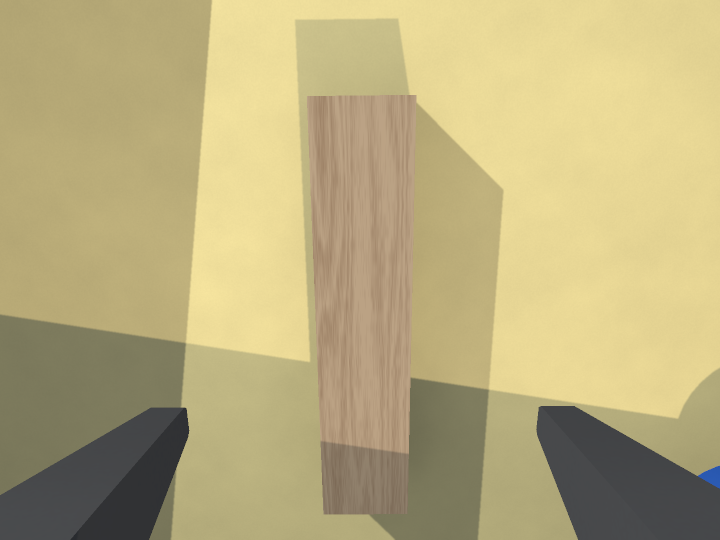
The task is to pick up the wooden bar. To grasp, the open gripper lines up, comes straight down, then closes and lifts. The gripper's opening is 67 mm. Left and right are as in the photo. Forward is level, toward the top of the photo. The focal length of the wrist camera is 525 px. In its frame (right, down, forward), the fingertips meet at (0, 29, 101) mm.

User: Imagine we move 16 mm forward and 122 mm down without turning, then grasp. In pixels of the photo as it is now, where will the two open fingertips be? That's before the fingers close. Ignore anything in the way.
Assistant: (278, 211) and (444, 210)

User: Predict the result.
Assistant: The fingers miss it, and close on air.

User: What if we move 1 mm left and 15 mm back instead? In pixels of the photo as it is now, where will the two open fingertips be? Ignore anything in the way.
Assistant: (189, 486) and (523, 485)

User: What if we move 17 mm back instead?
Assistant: (196, 492) and (528, 491)
